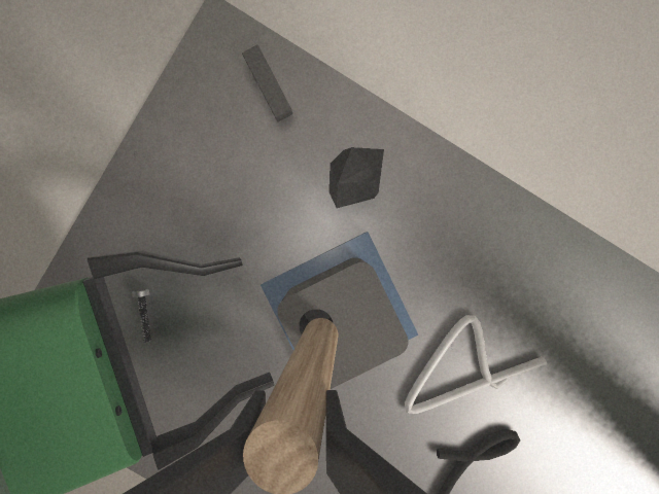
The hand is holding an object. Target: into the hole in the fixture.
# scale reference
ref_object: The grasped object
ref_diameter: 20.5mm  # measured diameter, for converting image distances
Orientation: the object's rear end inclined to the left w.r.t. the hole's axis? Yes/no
Yes

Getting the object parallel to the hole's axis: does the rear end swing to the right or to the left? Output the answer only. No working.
Right

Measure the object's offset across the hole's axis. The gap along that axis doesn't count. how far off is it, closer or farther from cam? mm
farther, 3.6 mm

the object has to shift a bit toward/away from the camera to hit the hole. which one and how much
toward, 3.6 mm
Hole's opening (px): (316, 326)
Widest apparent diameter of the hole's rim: 34 px
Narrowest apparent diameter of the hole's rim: 34 px
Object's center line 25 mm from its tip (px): (316, 349)
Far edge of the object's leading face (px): (319, 351)
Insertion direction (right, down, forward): [-0.01, -0.03, 1.00]
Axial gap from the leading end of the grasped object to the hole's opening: 5.4 mm
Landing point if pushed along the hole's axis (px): (321, 332)
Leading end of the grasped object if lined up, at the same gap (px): (315, 328)
